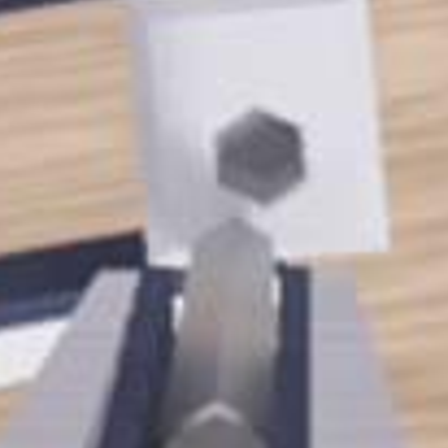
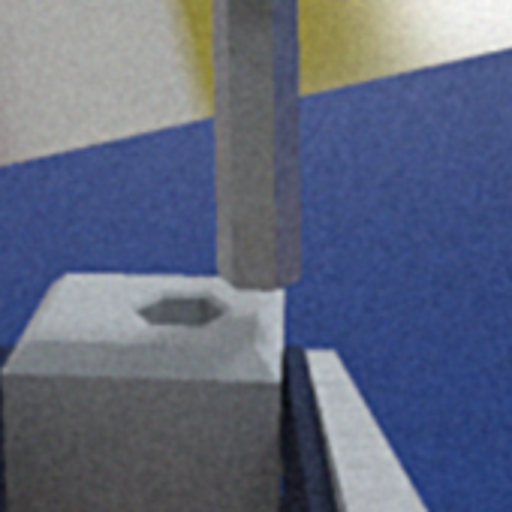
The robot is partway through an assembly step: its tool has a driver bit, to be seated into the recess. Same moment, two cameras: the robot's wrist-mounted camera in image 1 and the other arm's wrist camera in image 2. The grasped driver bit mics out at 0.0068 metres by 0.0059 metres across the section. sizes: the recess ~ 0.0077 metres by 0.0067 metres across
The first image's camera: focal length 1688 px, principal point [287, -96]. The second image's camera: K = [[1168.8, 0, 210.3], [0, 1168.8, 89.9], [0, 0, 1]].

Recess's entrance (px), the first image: [258, 157]
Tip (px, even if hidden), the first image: [233, 259]
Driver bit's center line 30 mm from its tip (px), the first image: [222, 399]
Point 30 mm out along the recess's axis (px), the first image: [239, 274]
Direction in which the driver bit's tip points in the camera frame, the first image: [-0.01, -0.05, 1.00]
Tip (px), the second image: [259, 280]
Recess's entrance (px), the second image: [180, 307]
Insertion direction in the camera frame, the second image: [0.00, 0.98, 0.20]
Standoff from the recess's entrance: 3.5 mm
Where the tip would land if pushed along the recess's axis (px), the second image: [259, 320]
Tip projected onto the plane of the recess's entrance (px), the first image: [236, 246]
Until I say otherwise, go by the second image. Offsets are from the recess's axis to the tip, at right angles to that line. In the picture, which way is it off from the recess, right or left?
right
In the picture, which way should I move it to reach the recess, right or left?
left
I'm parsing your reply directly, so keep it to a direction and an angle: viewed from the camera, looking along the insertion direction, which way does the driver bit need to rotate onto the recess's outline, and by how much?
counterclockwise 5.0°
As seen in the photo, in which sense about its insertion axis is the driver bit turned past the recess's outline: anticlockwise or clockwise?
clockwise
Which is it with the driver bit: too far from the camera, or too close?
Too close to the camera, 2.8 mm.
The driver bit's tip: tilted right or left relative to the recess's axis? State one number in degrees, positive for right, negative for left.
1.1
